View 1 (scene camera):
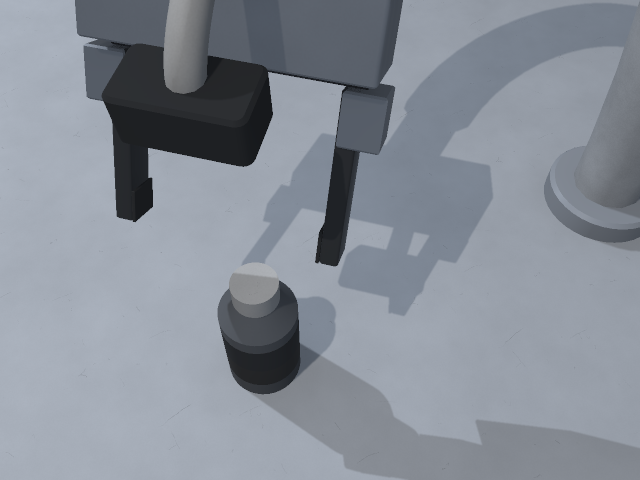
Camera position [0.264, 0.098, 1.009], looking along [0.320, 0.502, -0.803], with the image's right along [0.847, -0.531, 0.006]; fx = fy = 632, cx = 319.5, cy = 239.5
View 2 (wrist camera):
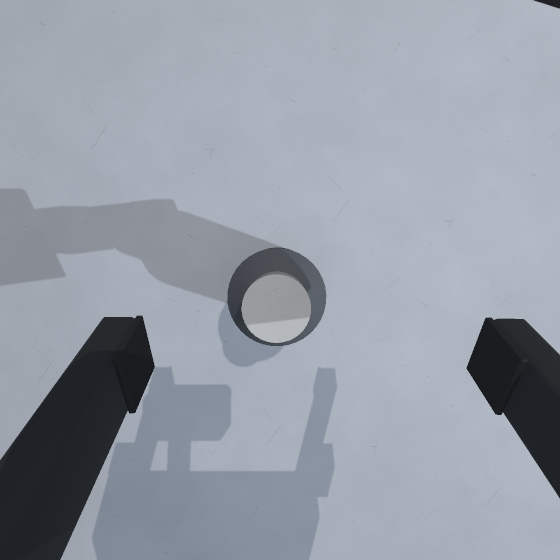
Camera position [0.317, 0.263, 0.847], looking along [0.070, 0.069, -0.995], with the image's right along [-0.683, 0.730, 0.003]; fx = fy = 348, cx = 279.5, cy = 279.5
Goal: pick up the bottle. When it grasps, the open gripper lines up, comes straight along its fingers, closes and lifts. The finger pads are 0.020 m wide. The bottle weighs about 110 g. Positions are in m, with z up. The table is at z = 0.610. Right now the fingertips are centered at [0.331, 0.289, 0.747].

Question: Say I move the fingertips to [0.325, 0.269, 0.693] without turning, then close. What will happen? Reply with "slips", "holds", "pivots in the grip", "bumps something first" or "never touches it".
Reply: holds
